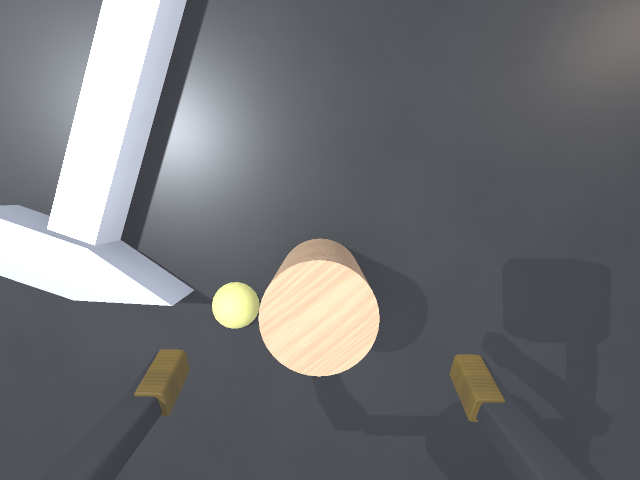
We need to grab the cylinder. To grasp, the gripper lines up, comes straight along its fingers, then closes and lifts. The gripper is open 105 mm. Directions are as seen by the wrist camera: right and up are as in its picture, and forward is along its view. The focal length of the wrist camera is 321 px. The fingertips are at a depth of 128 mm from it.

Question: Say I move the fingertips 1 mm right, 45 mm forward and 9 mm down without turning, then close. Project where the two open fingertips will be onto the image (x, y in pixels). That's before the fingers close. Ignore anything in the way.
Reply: (224, 345) and (420, 348)

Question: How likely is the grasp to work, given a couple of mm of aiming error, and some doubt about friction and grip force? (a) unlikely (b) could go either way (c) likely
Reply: a
